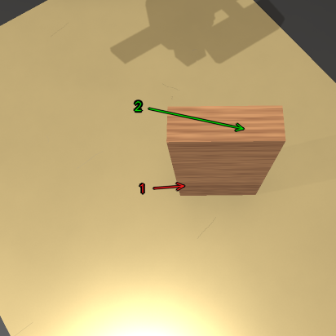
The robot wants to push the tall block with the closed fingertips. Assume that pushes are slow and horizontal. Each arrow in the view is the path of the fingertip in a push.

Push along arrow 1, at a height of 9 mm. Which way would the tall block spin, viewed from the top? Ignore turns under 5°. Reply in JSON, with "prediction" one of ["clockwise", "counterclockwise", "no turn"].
{"prediction": "no turn"}
